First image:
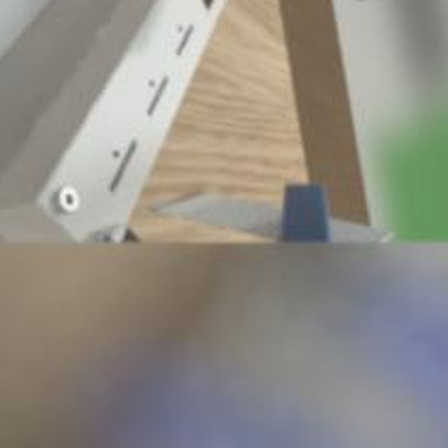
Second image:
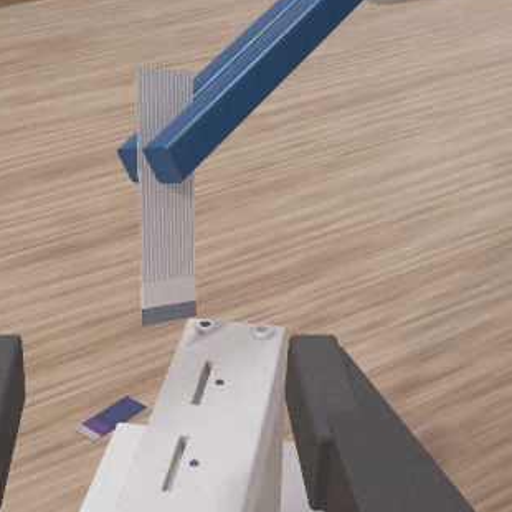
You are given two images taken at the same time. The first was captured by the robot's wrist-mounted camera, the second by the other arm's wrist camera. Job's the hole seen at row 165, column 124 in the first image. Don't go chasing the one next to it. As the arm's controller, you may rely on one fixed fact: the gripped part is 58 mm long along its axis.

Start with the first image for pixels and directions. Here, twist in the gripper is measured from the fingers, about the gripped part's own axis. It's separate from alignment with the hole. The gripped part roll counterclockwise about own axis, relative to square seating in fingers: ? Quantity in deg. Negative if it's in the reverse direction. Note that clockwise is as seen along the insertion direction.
0
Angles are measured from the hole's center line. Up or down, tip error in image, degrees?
Up 17°
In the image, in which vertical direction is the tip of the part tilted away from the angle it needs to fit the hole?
Up
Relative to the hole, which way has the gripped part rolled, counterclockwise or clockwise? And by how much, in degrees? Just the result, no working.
32 degrees clockwise
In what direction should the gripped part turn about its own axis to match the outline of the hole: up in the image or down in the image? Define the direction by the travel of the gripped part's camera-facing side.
Down
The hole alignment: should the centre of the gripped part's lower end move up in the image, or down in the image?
Up
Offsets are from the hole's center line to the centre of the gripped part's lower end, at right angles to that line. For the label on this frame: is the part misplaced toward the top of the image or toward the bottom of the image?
Bottom
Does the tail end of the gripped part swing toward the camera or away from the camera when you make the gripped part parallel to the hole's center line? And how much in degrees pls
14 degrees away
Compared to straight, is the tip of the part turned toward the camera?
No
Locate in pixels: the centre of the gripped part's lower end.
x=173, y=199
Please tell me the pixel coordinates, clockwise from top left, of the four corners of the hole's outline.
x=134, y=138, x=137, y=143, x=113, y=193, x=109, y=188
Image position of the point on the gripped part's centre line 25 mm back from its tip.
x=250, y=217
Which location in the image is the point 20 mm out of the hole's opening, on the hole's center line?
x=190, y=150
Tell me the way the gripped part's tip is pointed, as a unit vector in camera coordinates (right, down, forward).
[-0.84, -0.15, 0.52]
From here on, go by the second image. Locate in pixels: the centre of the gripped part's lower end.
x=169, y=320
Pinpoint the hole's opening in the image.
x=202, y=381
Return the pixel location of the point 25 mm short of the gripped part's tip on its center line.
x=167, y=215
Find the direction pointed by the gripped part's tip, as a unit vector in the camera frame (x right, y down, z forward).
[0.02, 0.98, 0.22]
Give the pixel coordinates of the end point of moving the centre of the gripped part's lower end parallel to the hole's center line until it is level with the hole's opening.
x=171, y=362
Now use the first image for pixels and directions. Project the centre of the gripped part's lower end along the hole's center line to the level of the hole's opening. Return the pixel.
x=135, y=206
